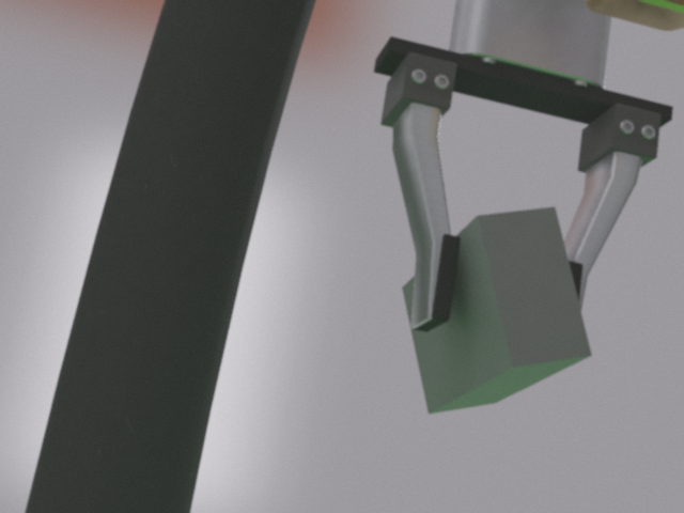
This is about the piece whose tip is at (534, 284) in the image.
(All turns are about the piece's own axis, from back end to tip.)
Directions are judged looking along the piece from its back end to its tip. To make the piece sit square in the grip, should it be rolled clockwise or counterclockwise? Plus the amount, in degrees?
19 degrees counterclockwise
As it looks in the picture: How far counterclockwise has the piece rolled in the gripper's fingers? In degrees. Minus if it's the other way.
19
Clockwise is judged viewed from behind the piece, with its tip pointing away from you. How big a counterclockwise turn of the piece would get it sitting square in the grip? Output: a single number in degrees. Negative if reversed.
19
